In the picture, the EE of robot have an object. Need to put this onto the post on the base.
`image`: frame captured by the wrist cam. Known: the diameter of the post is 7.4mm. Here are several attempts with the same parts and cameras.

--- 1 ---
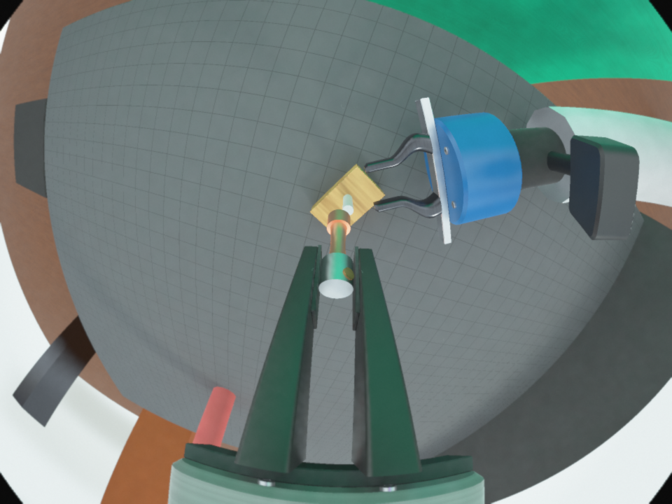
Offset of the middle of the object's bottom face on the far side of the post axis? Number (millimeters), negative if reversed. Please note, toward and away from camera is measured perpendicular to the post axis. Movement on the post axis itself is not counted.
-3
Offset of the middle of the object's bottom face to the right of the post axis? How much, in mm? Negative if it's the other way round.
-6
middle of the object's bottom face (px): (339, 217)

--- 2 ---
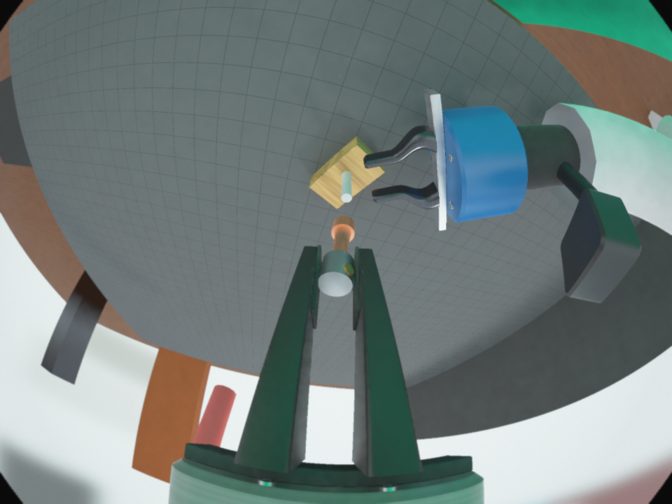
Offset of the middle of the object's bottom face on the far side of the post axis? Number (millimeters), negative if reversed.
0
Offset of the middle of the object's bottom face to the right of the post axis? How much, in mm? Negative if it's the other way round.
-1
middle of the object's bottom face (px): (344, 224)

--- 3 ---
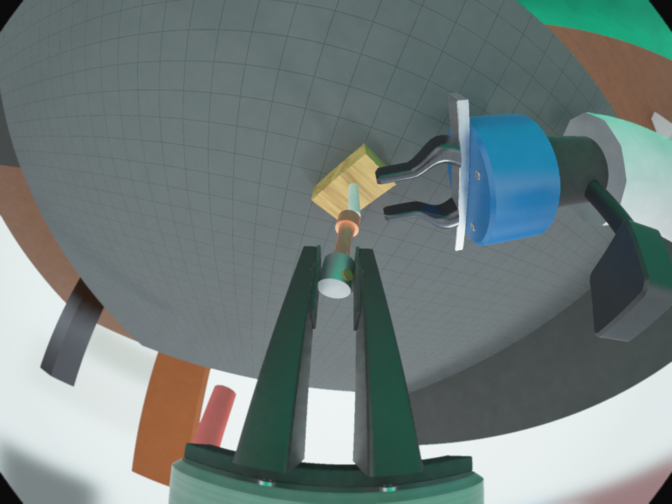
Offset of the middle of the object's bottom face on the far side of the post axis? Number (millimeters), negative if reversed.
-1
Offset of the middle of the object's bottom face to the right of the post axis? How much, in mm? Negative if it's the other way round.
-3
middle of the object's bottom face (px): (349, 218)

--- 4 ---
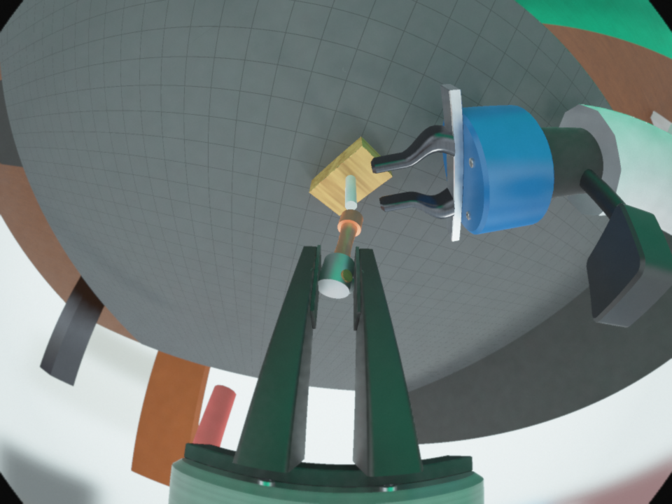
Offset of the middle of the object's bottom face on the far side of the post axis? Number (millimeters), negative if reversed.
1
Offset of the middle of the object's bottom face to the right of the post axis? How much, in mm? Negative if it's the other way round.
1
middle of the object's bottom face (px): (352, 217)

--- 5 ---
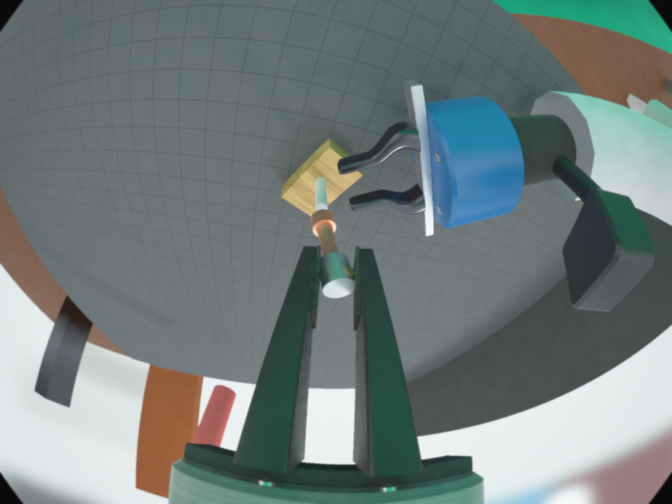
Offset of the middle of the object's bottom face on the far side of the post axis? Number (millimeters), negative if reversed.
0
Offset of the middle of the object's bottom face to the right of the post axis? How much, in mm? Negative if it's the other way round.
0
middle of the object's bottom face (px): (321, 217)

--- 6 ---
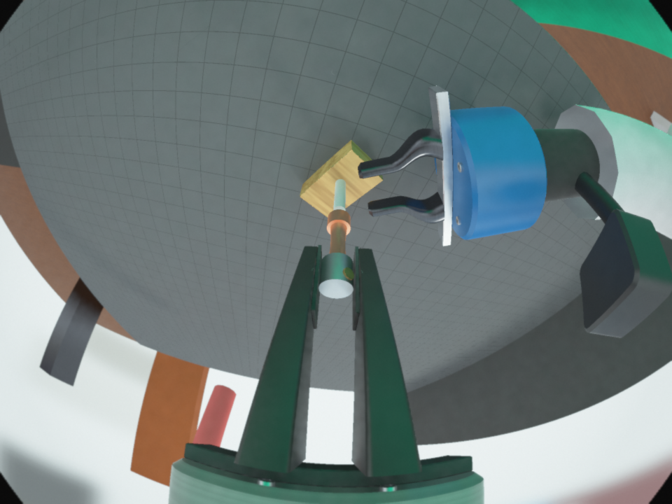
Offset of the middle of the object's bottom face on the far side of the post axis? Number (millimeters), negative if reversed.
0
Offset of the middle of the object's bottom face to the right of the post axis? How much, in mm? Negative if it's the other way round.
0
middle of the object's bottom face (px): (339, 217)

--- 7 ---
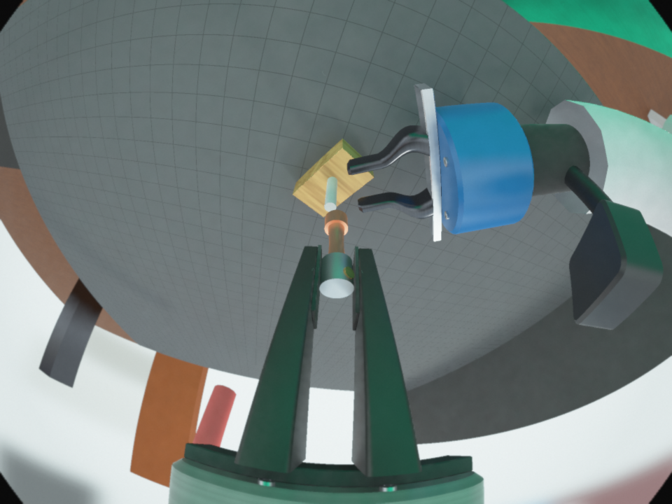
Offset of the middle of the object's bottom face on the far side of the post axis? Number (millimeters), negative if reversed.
0
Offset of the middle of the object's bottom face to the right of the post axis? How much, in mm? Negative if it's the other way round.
4
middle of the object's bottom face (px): (336, 218)
